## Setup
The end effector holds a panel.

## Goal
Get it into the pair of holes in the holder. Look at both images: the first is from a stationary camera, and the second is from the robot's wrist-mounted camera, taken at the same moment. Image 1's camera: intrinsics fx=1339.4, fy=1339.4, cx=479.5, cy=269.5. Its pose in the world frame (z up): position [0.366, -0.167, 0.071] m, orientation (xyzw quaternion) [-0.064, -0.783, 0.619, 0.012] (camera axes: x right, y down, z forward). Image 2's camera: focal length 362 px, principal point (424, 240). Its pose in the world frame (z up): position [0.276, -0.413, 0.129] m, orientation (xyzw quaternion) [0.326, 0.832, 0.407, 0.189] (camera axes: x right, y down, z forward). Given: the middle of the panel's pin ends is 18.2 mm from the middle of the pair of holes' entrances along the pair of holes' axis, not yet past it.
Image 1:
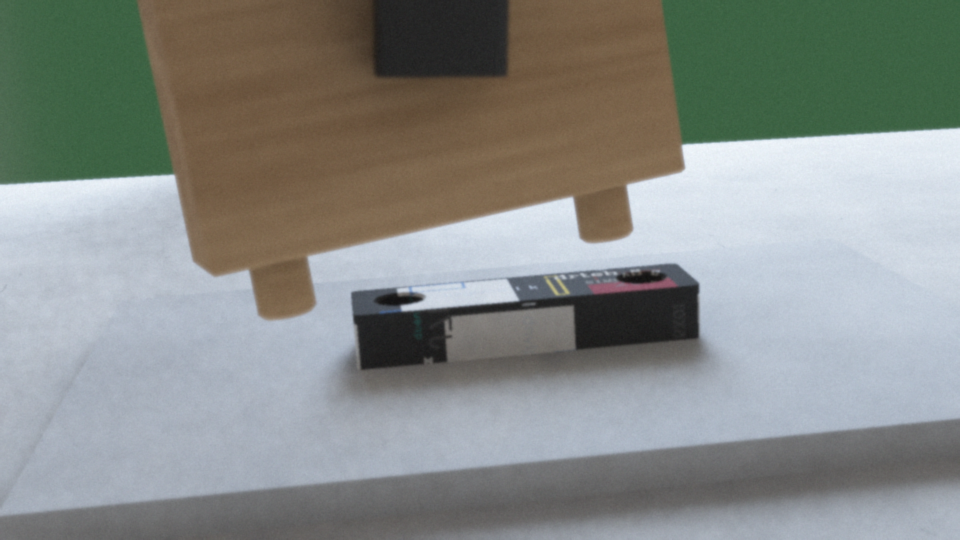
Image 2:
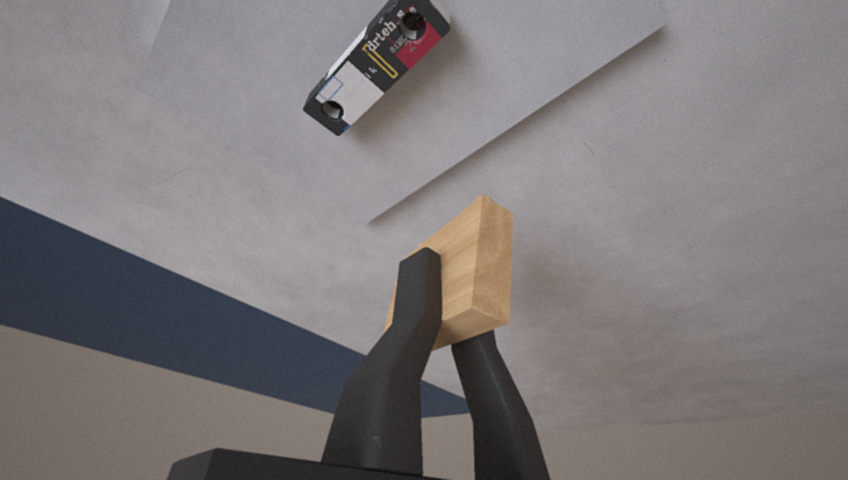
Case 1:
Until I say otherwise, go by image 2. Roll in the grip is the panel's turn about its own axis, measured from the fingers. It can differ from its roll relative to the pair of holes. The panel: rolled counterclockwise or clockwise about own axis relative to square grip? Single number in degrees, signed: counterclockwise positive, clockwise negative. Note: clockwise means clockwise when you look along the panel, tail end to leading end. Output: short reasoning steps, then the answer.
Across its leading end, its midline runs from (445, 222) to (458, 229)
Square in the fingers, that would run from (447, 221) to (457, 229)
So it's rolled about 14° counterclockwise
So: 14
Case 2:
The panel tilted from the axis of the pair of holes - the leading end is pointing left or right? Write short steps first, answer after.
Leading end at (452, 225)
20 mm back along its center line: (445, 266)
If it were straight, that would be at (452, 266)
The difference has a component of 6.1 px left
At about 2.59 px/mm, that's 6.1 / 2.59 = 2.4 mm
Its tail end leans asin(2.4 / 20) = 7° that way, so its leading end points right
So: Right
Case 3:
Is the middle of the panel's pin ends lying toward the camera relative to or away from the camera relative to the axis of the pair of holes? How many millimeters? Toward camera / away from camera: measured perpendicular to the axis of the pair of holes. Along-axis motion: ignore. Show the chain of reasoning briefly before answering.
Image 2: leading end at (452, 225), pair of holes at (368, 73)
Image 1: leading end at (454, 274), pair of holes at (521, 288)
Let g be the gap along the axis, d the offset away from image 2's camera, and s the offset to the right in image 2
s ≈ 35.7 mm
In image 2 it looks 44.2 mm out along the axis: 0.51 g + 0.83 d - 0.23 s = 44.2
In image 1 it looks 2.1 mm out along the axis: 0.97 g - 0.19 d - 0.17 s = 2.1
Solving: g = 18.6 mm, d = 51.7 mm
So: 51.7 mm away
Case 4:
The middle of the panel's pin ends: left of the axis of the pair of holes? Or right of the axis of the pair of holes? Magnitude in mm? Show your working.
Leading end at (452, 225), pair of holes at (368, 73)
Gap along the axis ≈ 18.2 mm
Pushed straight in, it lands at (452, 194)
Its miss has a component of 92.1 px right
Scale that way ≈ 2.58 px/mm
Offset = 92.1 / 2.58 = 35.7 mm
So: 35.7 mm right
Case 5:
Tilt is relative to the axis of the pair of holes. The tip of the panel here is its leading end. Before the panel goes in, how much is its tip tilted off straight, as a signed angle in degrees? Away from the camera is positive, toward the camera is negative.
-2°
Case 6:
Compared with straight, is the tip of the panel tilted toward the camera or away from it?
The tip is tilted 2° toward the camera.
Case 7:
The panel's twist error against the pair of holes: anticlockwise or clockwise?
The twist error is anticlockwise.
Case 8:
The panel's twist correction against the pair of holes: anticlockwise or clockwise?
The twist correction is clockwise.
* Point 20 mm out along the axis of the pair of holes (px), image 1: (515, 171)
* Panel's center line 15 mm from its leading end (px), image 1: (432, 152)
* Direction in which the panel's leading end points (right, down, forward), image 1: [0.17, 0.97, 0.18]
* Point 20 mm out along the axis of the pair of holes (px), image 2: (359, 109)
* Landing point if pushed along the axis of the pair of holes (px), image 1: (463, 416)
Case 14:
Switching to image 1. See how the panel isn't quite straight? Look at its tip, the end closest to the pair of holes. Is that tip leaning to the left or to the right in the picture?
Right
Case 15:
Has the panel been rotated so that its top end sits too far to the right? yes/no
no
